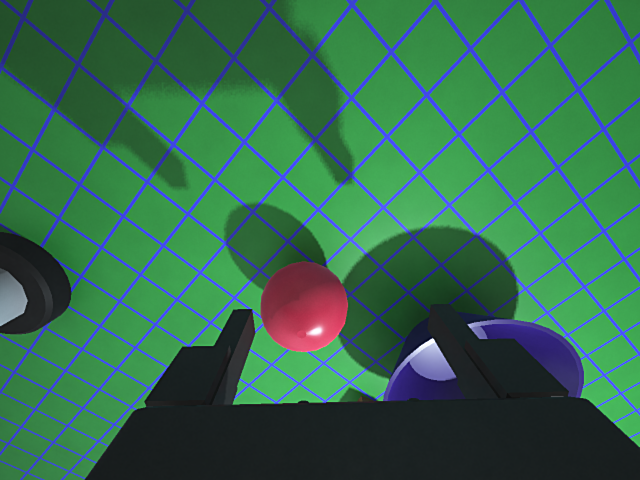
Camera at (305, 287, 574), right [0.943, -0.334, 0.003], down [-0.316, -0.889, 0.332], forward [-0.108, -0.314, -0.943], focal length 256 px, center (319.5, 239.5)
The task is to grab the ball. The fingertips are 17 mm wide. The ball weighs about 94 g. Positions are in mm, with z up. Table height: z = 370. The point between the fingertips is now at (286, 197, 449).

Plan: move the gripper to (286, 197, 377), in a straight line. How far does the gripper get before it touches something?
About 31 mm
